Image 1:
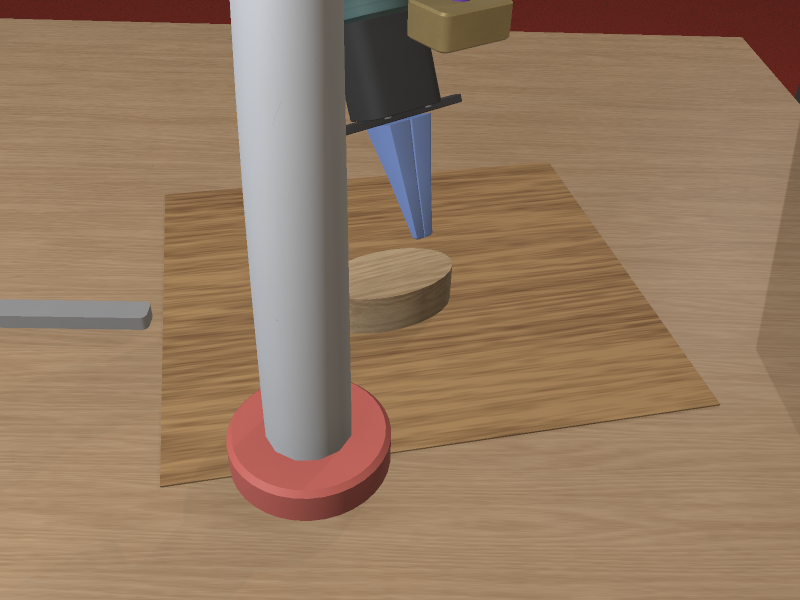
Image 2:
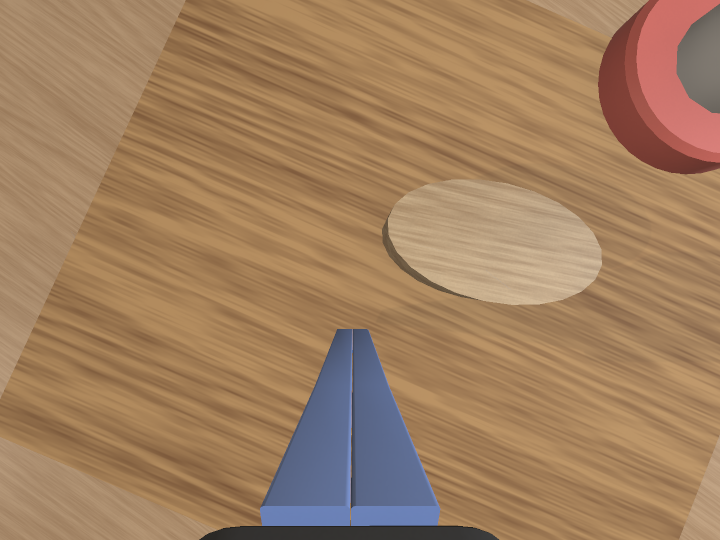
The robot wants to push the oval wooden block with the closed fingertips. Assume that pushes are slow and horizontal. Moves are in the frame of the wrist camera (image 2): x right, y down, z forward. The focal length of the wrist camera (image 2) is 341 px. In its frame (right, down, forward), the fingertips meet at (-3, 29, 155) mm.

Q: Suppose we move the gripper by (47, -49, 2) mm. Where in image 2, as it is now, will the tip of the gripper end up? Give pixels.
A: (455, 226)

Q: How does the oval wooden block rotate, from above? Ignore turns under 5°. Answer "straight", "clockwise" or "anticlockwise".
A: clockwise

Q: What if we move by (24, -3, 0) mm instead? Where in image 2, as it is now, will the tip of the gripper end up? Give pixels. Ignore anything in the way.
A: (404, 327)

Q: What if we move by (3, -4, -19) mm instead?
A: (360, 331)
